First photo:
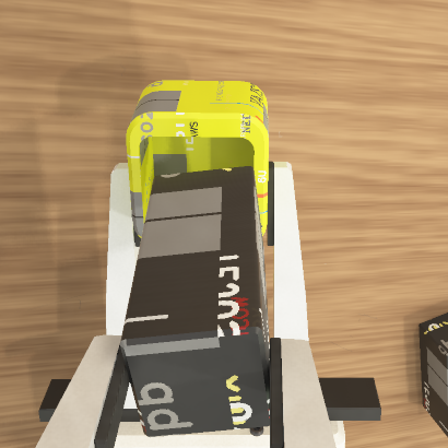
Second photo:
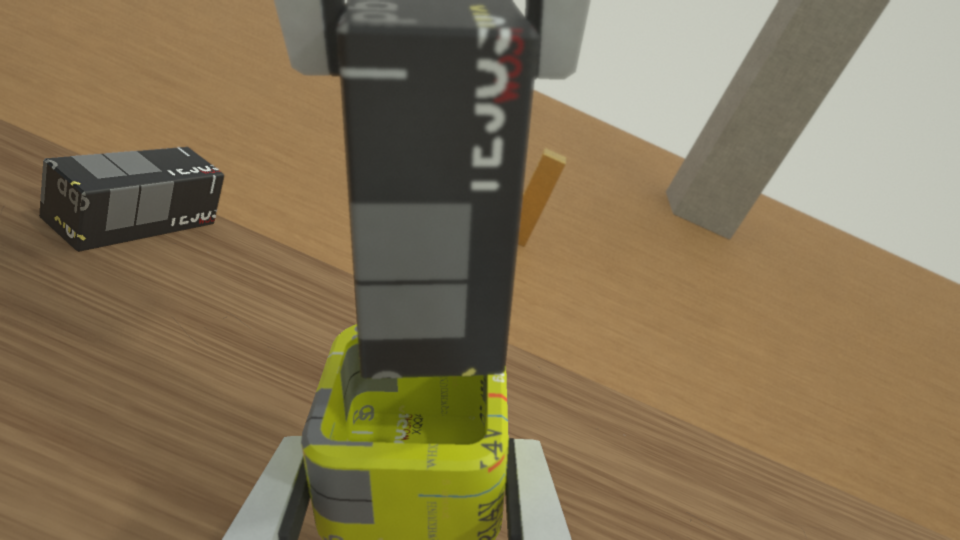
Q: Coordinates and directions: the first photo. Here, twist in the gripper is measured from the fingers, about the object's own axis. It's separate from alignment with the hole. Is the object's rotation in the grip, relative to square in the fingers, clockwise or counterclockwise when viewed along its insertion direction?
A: Counterclockwise

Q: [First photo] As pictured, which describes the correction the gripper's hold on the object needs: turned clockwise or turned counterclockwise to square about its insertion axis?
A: It needs to be turned clockwise.

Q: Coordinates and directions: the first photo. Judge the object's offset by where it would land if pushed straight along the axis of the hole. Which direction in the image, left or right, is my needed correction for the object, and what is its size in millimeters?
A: Left, 4 mm

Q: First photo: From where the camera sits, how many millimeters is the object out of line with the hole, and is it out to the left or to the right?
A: 4 mm, to the right

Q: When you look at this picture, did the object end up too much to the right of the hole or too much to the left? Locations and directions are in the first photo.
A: right

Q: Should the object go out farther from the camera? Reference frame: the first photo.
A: Yes

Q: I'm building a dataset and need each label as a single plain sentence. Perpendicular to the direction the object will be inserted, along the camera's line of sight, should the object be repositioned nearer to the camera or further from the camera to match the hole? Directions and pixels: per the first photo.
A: It should be repositioned further from the camera.

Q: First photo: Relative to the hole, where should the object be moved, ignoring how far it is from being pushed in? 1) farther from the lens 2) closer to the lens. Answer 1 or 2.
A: 1

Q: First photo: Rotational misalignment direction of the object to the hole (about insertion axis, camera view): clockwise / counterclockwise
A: counterclockwise

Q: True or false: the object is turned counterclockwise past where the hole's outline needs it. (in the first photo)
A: True

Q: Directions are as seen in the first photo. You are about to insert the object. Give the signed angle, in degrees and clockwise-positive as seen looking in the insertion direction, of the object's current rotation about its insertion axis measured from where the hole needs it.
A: -6.8°

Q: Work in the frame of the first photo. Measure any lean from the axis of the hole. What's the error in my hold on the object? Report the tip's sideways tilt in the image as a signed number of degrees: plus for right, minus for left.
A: -1.8°
